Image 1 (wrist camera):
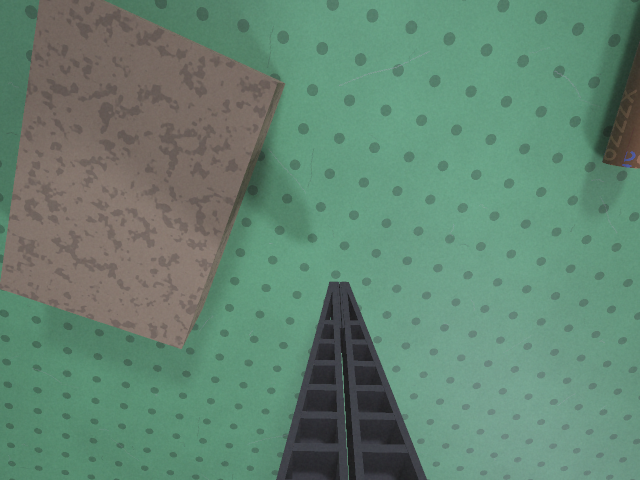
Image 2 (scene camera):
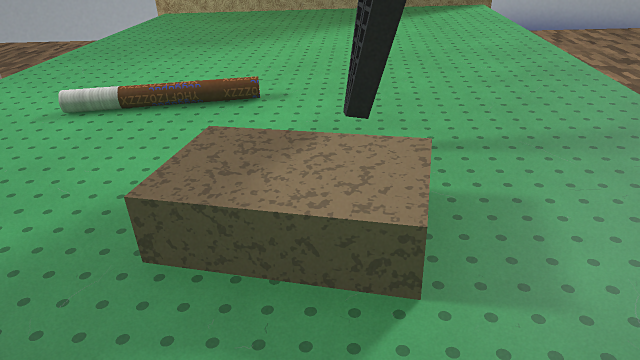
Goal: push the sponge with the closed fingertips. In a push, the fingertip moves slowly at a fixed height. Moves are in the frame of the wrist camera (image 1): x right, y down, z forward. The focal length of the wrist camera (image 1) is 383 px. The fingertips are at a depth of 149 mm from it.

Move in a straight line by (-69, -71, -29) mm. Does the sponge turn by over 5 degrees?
Yes
